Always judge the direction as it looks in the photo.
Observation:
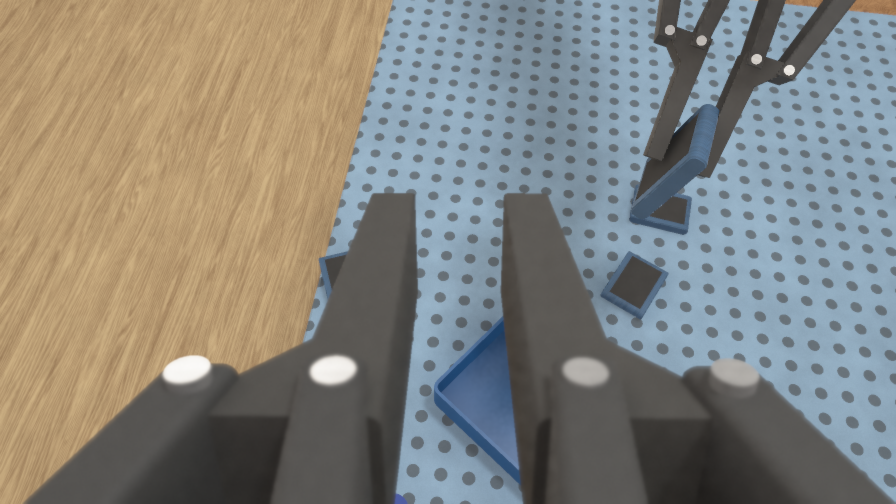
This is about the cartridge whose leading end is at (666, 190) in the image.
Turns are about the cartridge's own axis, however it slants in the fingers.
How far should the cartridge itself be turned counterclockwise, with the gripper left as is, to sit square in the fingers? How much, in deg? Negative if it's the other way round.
15
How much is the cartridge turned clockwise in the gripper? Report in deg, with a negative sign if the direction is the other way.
15
